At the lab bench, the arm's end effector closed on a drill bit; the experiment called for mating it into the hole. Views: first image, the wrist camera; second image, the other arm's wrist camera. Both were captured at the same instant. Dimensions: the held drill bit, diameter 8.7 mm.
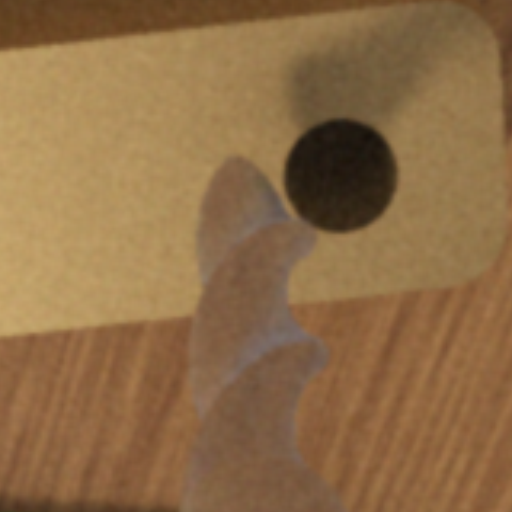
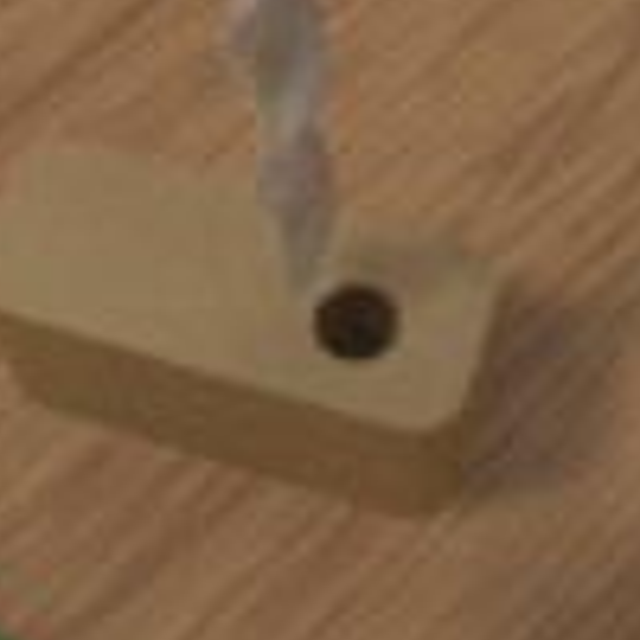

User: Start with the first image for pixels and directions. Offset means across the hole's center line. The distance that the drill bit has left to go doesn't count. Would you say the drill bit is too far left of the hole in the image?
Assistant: Yes
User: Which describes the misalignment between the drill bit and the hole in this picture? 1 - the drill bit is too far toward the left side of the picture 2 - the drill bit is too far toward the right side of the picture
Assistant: 1
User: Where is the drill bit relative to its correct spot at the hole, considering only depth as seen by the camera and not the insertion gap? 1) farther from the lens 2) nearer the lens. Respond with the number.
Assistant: 2
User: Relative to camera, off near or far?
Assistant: Near
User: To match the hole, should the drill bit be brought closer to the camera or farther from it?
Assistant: Farther
